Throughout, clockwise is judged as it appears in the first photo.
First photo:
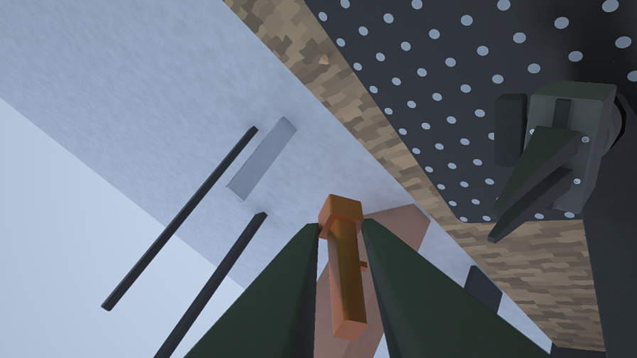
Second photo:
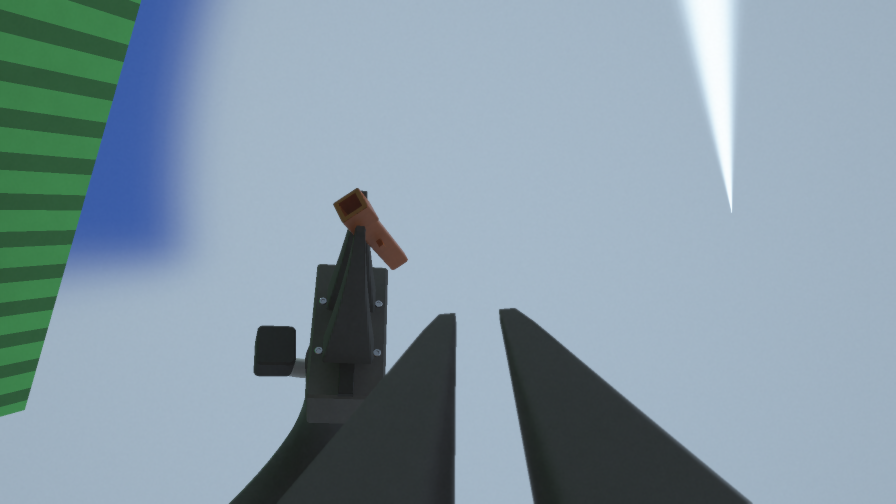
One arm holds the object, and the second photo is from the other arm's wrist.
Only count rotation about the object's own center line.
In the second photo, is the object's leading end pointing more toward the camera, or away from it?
Toward
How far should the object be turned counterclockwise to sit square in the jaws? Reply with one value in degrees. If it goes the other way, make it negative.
26
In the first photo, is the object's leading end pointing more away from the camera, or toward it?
Away
